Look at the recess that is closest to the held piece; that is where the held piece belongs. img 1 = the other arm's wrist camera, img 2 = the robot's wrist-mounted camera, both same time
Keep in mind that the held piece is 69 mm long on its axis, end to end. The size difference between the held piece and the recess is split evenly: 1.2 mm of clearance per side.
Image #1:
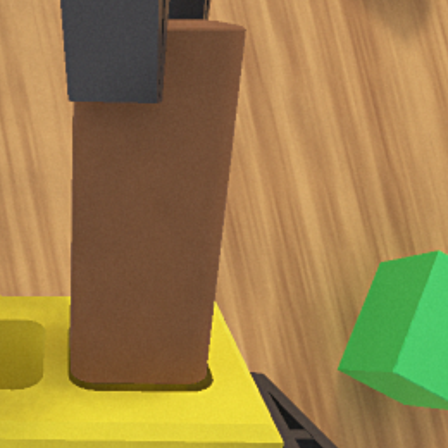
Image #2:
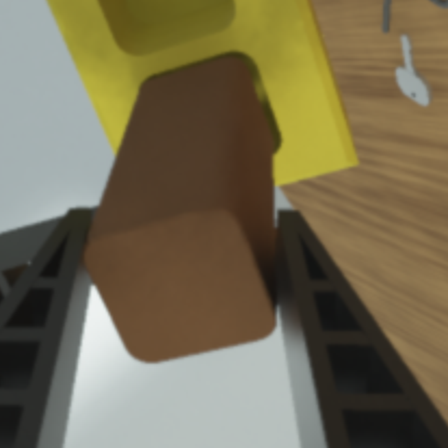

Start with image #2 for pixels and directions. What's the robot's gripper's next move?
Shift the held piece 1.1 mm to the right. Then guide it straight in.
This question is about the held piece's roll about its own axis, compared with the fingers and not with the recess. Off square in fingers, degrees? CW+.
-20°
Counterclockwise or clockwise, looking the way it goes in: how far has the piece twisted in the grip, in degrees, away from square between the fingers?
counterclockwise, 20 degrees
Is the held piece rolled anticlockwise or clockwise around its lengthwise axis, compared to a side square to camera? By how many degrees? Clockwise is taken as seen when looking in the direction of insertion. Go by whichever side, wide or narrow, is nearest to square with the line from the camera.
27 degrees anticlockwise
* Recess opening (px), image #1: [135, 352]
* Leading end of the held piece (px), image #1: [133, 349]
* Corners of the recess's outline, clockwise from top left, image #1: [67, 320], [191, 321], [219, 392], [68, 390]
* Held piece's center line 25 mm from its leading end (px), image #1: [139, 247]
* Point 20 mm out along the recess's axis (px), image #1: [141, 273]
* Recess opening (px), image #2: [210, 117]
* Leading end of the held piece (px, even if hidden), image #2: [205, 118]
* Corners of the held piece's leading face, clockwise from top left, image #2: [134, 85], [241, 53], [276, 151], [173, 179]
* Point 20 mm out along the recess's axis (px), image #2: [205, 155]
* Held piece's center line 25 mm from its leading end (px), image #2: [198, 167]
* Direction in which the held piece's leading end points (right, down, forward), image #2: [0.10, -0.41, 0.91]
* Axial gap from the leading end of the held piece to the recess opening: 1.4 mm
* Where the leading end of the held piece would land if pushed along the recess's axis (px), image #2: [206, 116]
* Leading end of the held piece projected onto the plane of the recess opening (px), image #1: [133, 354]
